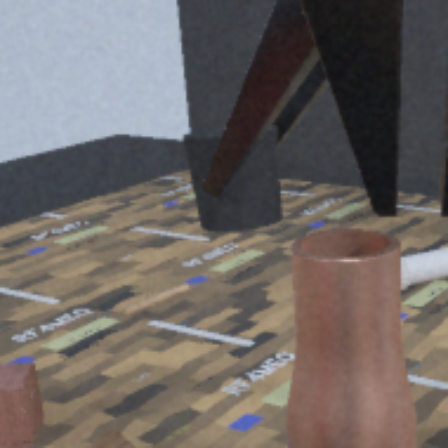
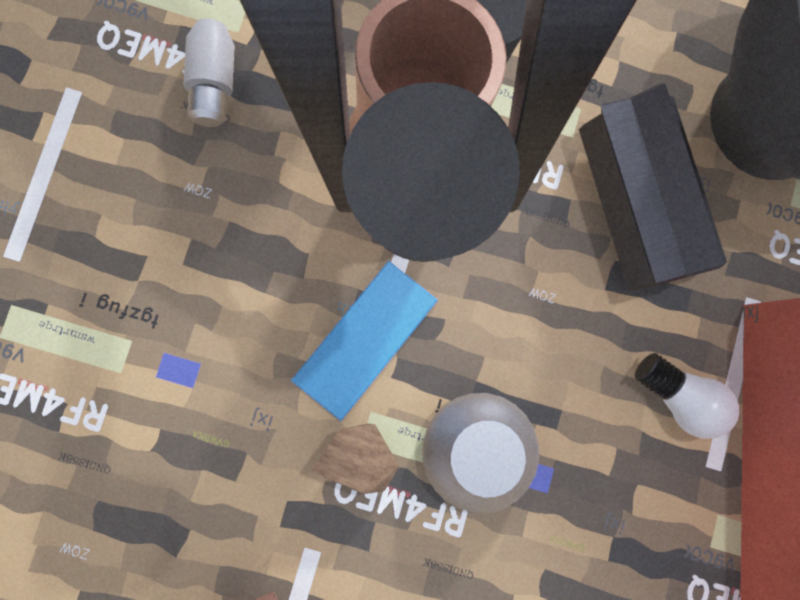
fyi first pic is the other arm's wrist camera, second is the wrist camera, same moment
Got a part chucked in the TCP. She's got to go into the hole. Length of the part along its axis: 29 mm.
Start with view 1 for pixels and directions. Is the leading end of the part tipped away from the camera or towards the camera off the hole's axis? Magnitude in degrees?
Towards, 4 degrees
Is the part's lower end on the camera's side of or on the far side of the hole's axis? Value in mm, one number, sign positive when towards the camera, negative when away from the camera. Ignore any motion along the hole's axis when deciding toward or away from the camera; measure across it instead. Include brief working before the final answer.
View 1: leading end at x=242, y=222, hole at x=345, y=243
View 2: leading end at x=423, y=200, hole at x=431, y=55
Let g be the gap along the axis, d the offset away from view 1's camera, and s the offset to the right in view 1
s ≈ -32.7 mm
In view 1 it looks 7.8 mm out along the axis: 0.96 g + 0.29 d + 0.02 s = 7.8
In view 2 it looks 5.0 mm across the axis (right is positive): -0.87 d - 0.5 s = 5.0
Solving: g = 4.9 mm, d = 13.0 mm
So: -13.0
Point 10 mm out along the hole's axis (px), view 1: x=344, y=212
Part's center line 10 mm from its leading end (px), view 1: x=237, y=191
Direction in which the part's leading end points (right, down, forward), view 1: [0.09, 0.94, 0.33]
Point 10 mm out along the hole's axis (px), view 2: x=436, y=32
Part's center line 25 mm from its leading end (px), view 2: x=429, y=176
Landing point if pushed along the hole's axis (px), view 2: x=421, y=206
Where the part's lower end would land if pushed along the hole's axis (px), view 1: x=243, y=236
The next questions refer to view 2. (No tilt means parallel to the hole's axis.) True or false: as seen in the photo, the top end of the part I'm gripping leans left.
True
